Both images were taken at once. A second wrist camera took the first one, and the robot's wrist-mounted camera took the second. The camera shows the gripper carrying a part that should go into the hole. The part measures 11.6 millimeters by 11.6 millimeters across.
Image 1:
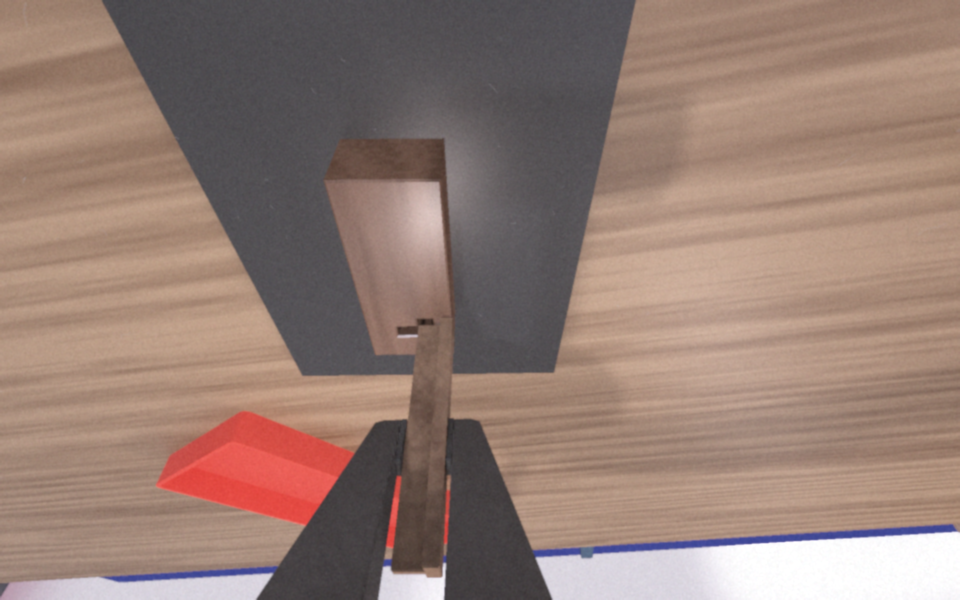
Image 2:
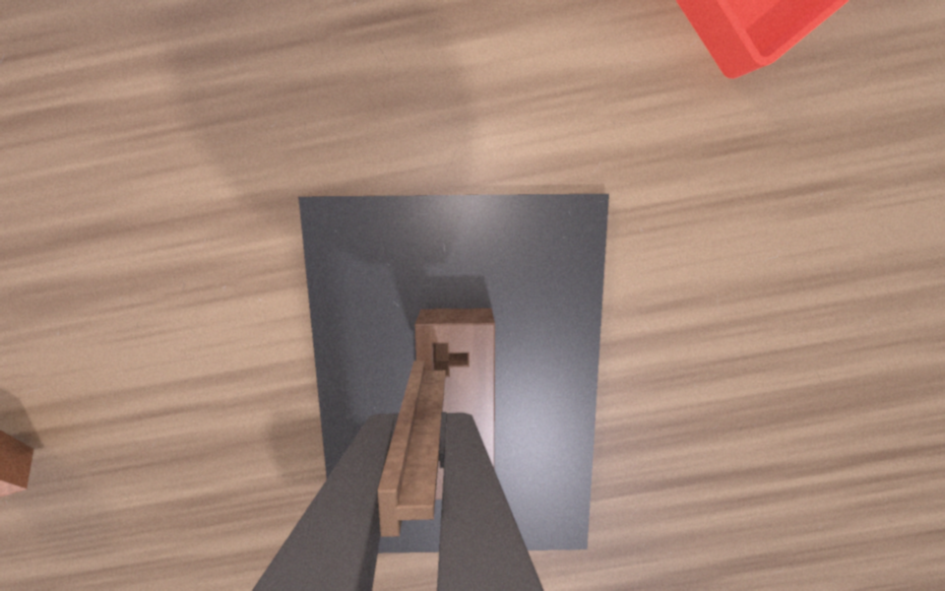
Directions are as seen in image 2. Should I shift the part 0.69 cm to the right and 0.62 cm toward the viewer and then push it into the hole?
Yes. It's already straight, so go ahead.
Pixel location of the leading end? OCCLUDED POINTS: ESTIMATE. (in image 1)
x=436, y=327
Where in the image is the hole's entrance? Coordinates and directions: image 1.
x=415, y=331
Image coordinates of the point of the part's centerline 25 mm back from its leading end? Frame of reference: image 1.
x=431, y=391
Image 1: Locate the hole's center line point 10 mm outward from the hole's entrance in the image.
x=413, y=354
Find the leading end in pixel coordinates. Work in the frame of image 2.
x=430, y=374
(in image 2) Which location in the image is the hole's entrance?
x=450, y=359
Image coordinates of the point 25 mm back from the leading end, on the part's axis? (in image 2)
x=424, y=406
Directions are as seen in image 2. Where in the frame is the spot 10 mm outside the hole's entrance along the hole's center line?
x=449, y=370
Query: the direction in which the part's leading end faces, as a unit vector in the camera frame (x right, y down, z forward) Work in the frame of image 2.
[-0.03, -0.23, 0.97]
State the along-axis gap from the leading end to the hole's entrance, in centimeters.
0.24 cm
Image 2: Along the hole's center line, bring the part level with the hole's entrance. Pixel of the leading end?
x=430, y=372
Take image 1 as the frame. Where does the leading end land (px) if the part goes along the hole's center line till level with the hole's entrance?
x=436, y=322
